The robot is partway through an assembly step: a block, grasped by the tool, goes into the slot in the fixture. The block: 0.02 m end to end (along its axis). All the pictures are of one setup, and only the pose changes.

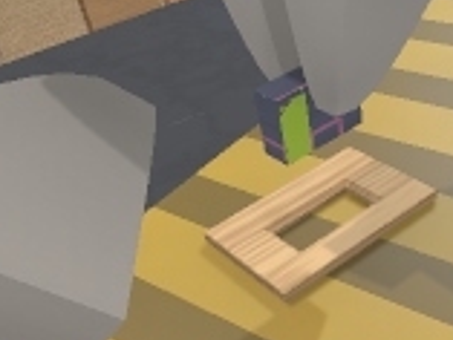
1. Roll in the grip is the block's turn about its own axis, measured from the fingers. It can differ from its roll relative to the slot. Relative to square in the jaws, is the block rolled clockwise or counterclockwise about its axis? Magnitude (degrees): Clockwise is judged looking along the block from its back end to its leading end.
0°
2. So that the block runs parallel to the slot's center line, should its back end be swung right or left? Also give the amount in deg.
0°
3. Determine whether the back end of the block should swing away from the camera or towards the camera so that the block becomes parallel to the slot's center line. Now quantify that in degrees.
0°
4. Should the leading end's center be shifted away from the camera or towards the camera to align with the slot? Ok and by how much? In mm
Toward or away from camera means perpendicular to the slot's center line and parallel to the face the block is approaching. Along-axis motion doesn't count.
0 mm

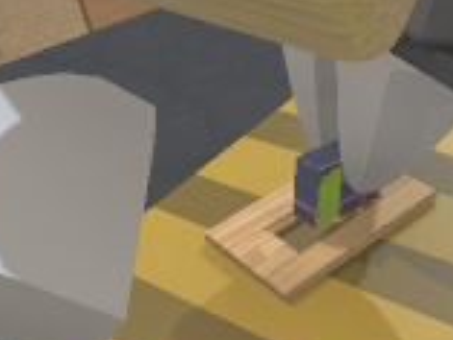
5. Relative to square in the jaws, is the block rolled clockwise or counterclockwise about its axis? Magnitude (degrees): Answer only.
counterclockwise, 15°
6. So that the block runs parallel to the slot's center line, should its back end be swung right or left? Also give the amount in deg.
left, 10°
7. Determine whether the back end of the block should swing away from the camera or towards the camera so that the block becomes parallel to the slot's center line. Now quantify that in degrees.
towards, 4°
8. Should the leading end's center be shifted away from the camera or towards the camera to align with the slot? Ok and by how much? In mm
away, 1 mm

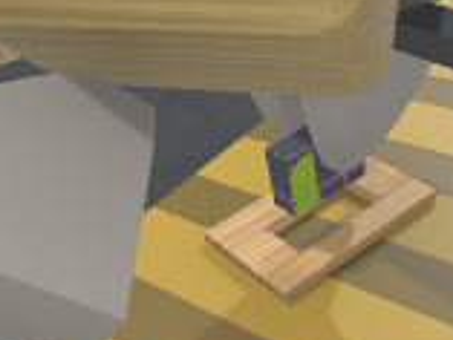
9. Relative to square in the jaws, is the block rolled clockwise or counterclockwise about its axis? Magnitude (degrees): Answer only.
0°
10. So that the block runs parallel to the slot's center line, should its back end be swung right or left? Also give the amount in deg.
0°
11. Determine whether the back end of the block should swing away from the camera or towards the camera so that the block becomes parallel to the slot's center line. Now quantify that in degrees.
0°
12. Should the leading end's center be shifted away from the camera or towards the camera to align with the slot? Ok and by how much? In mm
0 mm

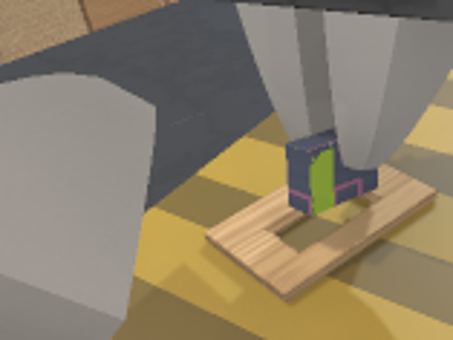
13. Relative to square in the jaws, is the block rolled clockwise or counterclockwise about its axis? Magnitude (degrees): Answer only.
clockwise, 3°
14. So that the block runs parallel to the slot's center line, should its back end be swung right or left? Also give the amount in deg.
left, 5°
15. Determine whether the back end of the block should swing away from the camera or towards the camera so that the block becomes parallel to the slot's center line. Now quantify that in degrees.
towards, 13°
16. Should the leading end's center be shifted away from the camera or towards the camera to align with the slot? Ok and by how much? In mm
away, 1 mm
